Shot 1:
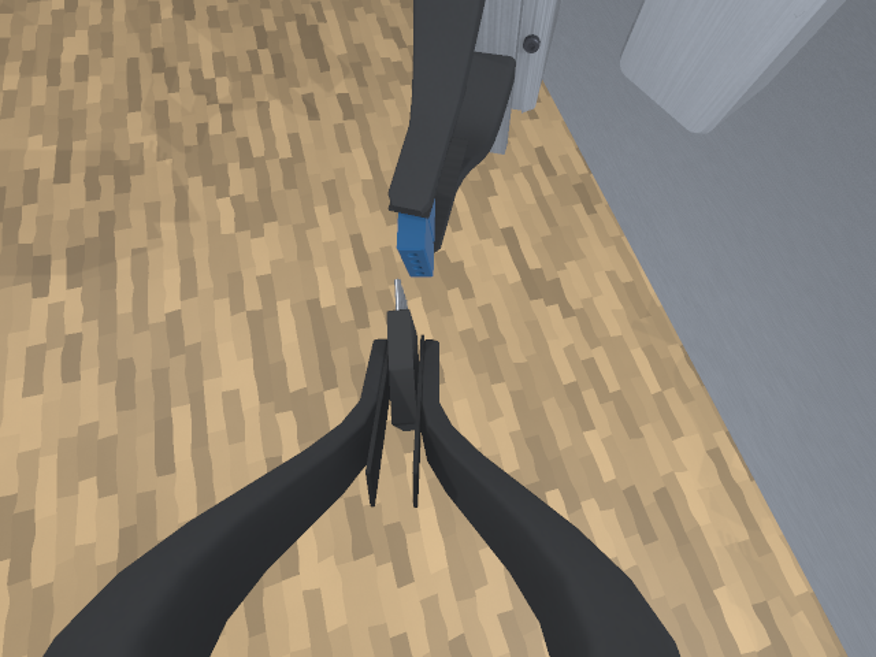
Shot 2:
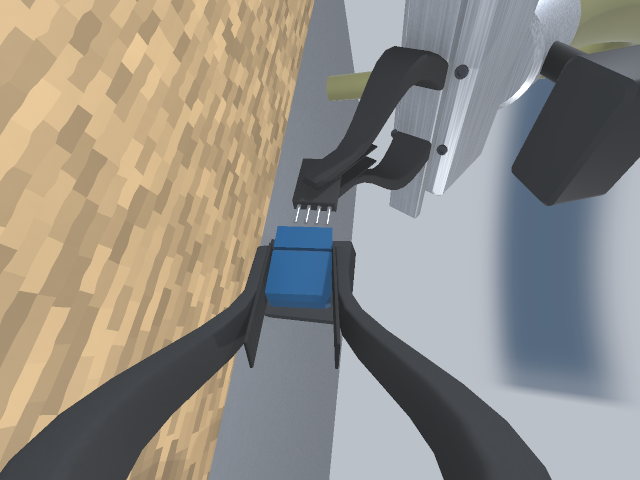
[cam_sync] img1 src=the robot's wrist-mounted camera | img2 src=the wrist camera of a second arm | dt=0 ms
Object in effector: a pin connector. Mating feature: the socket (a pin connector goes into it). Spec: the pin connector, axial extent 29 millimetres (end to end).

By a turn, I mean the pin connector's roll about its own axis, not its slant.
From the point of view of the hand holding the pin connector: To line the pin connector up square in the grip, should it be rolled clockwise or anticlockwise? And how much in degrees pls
clockwise, 3.6°

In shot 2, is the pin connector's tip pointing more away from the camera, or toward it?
toward

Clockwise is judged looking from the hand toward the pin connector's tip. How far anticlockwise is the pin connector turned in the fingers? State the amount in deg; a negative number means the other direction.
3.6
